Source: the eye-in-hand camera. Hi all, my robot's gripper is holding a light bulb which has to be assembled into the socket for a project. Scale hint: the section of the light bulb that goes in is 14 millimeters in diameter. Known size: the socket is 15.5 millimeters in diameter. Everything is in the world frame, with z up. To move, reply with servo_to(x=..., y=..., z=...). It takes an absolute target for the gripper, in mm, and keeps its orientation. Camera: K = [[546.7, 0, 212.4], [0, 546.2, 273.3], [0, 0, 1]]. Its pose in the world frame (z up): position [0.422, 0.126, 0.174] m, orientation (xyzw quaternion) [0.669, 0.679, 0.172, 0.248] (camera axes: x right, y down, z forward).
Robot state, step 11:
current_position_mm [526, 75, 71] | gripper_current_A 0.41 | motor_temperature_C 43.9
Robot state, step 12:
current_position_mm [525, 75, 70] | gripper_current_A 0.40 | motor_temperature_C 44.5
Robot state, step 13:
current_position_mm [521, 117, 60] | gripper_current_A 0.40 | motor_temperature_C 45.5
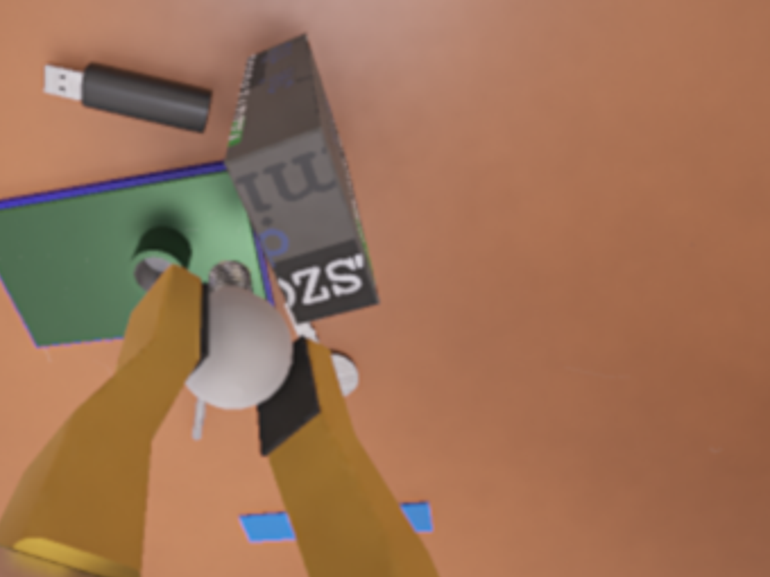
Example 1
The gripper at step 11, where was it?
[526, 75, 71]
